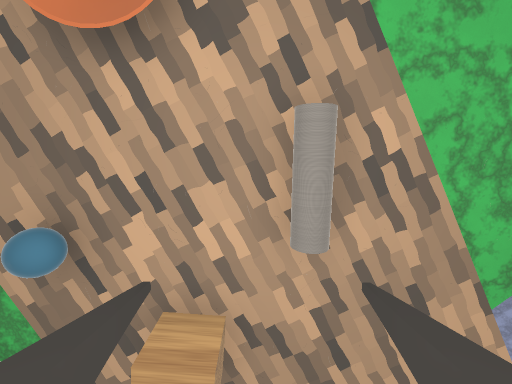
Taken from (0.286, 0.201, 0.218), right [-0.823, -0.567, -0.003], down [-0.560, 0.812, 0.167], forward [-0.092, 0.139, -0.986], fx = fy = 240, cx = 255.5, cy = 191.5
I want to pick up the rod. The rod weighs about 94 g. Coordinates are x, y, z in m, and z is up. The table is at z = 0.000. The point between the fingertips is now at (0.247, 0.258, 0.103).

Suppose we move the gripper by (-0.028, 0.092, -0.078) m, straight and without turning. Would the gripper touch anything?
Yes.

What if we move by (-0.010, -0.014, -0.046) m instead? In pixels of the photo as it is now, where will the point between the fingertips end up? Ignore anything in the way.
(279, 241)

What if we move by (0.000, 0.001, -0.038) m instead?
(255, 255)

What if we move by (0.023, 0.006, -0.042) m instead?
(224, 240)

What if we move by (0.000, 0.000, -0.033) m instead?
(256, 258)

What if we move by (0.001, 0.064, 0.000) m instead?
(189, 371)

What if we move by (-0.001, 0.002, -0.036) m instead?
(255, 258)

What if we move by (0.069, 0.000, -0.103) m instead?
(194, 184)

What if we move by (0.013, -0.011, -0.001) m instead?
(247, 254)
